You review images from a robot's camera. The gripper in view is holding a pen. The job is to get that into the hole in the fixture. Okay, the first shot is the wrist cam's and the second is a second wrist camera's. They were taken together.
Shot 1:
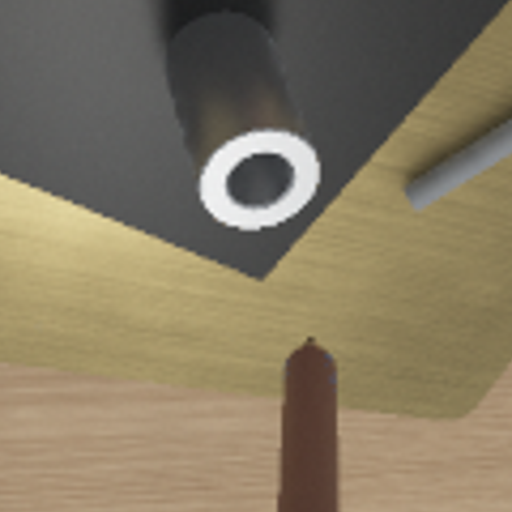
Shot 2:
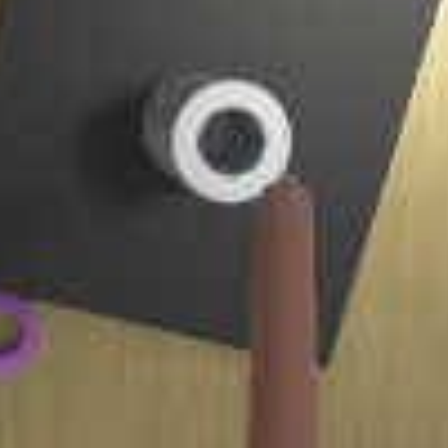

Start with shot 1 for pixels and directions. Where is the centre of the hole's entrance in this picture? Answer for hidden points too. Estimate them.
(260, 181)

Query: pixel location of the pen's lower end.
(310, 338)

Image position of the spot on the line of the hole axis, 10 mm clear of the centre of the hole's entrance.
(271, 215)

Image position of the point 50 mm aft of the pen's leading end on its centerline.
(308, 504)

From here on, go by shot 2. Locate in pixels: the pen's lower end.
(284, 172)

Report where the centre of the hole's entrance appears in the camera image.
(232, 142)

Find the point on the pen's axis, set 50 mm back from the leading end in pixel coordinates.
(283, 346)

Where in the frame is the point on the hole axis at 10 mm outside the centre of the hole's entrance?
(243, 147)

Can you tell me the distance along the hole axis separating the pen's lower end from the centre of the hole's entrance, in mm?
43 mm

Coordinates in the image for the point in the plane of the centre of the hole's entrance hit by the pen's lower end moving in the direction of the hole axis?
(229, 147)

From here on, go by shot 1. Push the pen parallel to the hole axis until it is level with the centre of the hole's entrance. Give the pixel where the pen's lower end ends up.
(256, 178)

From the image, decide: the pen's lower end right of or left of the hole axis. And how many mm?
0 mm

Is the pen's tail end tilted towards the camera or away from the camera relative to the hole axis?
towards

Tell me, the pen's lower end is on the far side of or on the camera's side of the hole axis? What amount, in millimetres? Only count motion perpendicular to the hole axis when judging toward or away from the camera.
camera's side, 1 mm

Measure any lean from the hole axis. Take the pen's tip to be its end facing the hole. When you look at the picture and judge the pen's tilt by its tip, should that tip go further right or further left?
The tip should go further left.

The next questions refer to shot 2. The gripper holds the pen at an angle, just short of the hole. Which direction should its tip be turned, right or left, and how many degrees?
Left, 14 degrees

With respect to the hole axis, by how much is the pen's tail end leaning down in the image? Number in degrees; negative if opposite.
20

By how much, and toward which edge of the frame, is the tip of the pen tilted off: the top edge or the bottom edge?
20° toward the top edge

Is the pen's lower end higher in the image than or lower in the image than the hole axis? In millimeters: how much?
lower, 1 mm
